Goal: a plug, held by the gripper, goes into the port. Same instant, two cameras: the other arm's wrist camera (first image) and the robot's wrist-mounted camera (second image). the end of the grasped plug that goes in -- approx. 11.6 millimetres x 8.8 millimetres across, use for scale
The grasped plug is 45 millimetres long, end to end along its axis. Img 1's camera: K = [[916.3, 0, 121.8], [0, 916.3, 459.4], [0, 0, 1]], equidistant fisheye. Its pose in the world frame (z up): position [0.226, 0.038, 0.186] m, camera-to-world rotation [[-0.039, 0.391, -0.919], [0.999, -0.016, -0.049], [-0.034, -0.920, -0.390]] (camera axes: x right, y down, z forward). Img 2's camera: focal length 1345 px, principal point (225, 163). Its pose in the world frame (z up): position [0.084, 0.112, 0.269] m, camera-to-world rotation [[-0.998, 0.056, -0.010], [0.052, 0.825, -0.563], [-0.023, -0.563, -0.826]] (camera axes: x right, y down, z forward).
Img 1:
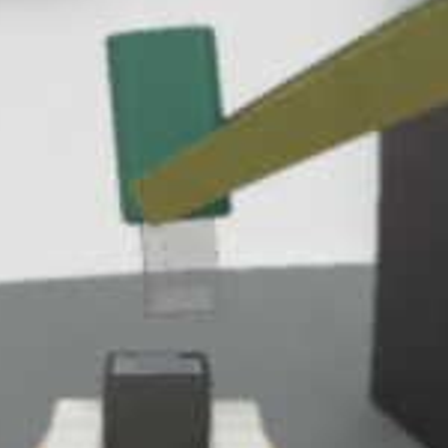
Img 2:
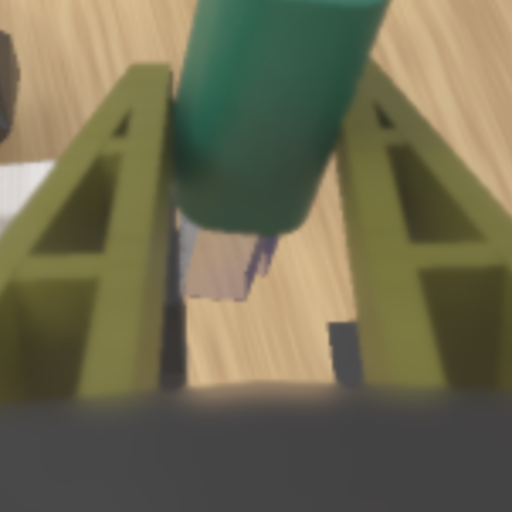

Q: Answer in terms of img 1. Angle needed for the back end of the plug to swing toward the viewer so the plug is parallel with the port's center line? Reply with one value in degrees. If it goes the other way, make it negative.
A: 11.7
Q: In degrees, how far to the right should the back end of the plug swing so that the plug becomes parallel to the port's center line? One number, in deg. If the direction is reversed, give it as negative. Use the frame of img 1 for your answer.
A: 5.5
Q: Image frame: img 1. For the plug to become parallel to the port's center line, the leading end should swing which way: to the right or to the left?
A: left
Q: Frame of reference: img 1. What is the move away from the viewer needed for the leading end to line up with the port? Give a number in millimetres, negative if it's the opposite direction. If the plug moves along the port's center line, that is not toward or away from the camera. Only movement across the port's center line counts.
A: -11.2
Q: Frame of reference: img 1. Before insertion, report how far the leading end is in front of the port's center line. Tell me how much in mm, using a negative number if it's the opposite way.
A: -11.2
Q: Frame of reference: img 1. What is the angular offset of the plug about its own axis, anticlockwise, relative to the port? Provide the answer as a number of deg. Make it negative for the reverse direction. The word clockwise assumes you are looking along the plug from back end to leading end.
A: -2.2
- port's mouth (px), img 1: (157, 365)
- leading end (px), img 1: (185, 313)
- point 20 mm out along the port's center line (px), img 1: (158, 233)
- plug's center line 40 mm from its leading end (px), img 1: (163, 67)
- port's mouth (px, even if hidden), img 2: (107, 246)
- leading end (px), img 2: (211, 252)
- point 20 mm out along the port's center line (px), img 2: (86, 143)
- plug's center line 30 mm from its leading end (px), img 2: (271, 52)
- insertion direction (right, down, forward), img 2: [0.02, 0.54, 0.84]
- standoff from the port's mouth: 5.4 mm
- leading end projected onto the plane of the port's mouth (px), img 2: (213, 277)
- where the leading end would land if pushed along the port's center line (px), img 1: (184, 345)
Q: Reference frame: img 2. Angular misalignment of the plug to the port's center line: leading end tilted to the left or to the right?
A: left
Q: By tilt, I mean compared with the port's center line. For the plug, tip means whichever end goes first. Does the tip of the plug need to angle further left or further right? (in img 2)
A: Further right
